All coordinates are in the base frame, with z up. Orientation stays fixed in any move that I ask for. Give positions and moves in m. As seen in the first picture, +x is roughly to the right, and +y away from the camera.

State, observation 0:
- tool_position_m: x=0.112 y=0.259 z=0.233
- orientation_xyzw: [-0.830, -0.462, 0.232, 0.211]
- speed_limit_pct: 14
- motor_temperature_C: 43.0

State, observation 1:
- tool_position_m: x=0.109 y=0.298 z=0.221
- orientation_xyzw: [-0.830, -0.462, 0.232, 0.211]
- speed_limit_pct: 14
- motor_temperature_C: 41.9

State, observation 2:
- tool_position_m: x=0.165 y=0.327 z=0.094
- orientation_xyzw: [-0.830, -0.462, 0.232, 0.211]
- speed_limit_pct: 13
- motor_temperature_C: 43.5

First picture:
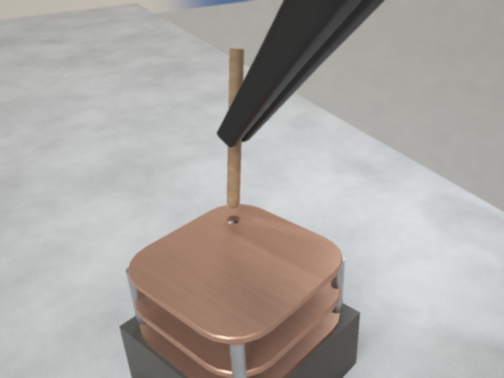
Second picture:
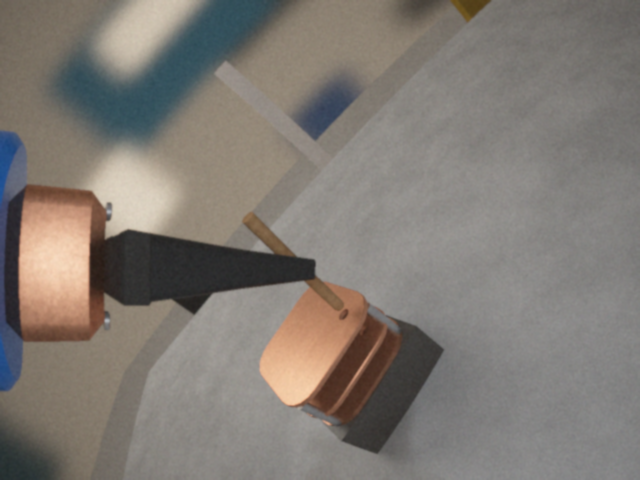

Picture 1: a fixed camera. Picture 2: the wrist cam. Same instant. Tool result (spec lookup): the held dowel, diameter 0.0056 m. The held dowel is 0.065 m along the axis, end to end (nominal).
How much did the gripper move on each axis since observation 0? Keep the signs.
x=0.053 y=0.068 z=-0.139
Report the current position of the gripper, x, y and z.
x=0.165 y=0.327 z=0.094
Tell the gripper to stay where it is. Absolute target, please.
x=0.165 y=0.327 z=0.094
